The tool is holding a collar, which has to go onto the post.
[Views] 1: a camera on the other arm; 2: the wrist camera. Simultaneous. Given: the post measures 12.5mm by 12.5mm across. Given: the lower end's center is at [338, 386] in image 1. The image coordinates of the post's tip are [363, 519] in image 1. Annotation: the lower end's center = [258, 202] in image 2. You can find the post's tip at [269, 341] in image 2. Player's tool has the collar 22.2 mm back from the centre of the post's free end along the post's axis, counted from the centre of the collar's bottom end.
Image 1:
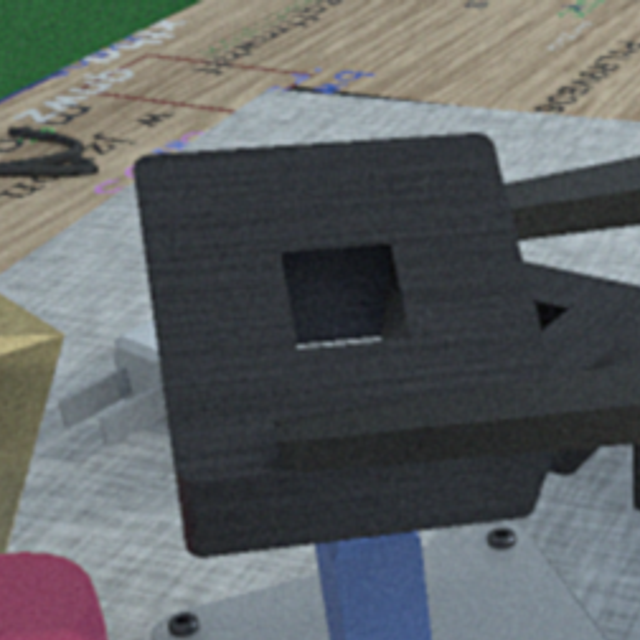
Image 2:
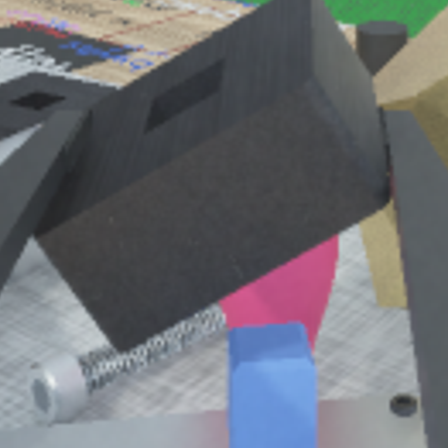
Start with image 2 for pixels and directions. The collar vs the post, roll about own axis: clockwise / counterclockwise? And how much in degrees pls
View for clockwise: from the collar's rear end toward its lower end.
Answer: Clockwise, 9°
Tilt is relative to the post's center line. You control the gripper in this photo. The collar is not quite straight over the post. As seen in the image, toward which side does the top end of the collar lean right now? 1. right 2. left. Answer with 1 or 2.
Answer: 2
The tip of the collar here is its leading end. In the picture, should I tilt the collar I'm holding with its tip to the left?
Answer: Yes
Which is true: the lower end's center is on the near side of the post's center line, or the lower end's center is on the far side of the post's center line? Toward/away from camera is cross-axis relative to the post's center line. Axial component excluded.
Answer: Far side
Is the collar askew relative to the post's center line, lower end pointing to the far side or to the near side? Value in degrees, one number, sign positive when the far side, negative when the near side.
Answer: 3
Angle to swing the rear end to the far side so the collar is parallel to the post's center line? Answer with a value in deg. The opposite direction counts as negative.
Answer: 3
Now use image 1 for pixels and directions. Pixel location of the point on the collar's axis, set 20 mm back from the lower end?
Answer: [345, 297]
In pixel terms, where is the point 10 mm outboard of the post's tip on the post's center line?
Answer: [355, 458]
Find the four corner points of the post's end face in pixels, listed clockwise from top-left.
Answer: [318, 510], [386, 492], [409, 529], [338, 548]
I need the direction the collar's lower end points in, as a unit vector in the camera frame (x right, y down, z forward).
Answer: [-0.15, 0.39, 0.91]
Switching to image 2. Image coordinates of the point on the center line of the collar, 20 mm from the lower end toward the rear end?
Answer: [187, 97]
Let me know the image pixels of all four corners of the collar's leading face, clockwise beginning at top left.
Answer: [154, 201], [373, 76], [394, 204], [114, 360]
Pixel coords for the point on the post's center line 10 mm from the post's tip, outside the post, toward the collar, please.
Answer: [269, 280]
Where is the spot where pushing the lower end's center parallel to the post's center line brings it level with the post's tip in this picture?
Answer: [259, 338]
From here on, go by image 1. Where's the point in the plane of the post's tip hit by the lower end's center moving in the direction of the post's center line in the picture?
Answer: [358, 527]
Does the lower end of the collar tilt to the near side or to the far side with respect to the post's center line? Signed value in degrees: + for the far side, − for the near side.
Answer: 31
